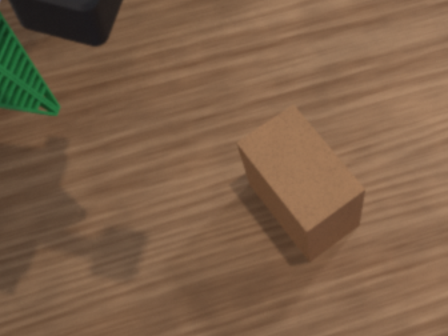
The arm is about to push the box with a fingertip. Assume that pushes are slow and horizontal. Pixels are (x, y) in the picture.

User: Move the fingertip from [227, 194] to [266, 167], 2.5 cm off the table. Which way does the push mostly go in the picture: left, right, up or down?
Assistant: right

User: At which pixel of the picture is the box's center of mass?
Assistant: [301, 186]

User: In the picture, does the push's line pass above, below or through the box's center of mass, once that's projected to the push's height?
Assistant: Above it

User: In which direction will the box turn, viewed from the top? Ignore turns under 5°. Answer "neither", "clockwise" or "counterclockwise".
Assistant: clockwise
